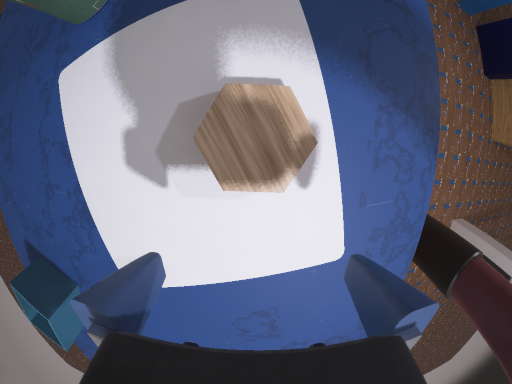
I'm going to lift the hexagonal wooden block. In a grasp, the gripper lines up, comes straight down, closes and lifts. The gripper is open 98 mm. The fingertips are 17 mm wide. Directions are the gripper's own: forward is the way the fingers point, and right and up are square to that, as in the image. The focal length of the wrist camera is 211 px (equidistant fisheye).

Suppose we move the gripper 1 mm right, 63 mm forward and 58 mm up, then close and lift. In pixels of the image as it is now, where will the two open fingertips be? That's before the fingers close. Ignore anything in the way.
(188, 143) and (325, 144)

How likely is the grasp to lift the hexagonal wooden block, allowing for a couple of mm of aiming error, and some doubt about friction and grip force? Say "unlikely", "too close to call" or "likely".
likely
